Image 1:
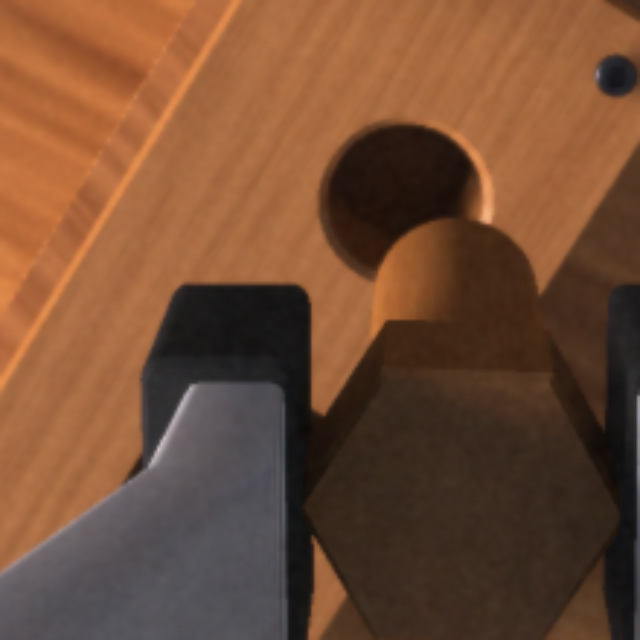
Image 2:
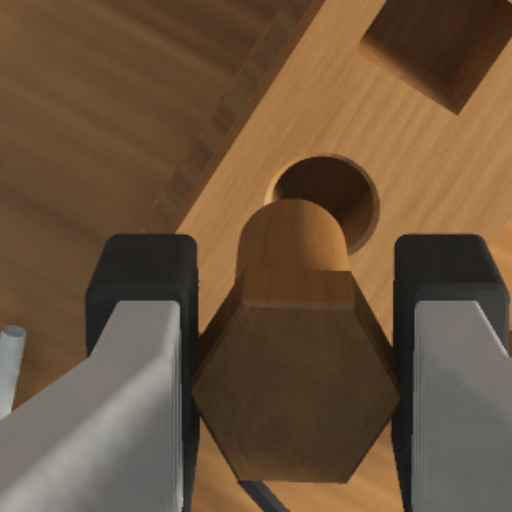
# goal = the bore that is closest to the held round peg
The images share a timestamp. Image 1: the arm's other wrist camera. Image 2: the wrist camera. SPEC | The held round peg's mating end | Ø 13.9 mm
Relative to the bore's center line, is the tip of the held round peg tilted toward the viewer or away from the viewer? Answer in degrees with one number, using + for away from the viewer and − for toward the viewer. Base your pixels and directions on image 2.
2.4

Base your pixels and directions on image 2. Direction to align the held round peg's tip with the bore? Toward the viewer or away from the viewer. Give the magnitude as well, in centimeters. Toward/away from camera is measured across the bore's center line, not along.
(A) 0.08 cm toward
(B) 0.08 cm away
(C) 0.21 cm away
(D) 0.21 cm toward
C

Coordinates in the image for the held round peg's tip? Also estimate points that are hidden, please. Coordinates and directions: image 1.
(456, 296)

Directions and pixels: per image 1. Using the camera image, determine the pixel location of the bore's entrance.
(405, 202)

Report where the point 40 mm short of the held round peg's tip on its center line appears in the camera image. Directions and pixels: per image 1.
(462, 489)

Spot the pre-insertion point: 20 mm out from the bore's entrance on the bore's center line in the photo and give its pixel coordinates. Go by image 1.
(414, 256)

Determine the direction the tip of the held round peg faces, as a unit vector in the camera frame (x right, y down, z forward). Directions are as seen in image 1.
[0.00, -0.19, 0.98]

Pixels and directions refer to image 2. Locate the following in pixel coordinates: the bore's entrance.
(322, 207)

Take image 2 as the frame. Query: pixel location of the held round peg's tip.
(291, 250)

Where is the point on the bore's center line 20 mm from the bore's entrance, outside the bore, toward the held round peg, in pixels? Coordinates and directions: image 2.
(318, 257)

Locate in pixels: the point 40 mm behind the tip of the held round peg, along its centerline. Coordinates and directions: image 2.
(295, 380)

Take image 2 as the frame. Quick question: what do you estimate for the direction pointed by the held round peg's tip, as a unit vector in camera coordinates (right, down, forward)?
[0.00, -0.19, 0.98]

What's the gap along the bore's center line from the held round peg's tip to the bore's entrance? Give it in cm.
2.41 cm

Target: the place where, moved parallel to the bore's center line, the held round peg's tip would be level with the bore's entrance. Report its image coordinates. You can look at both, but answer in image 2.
(299, 191)

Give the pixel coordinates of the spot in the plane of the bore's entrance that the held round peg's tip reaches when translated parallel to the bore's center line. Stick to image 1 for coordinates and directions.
(440, 227)
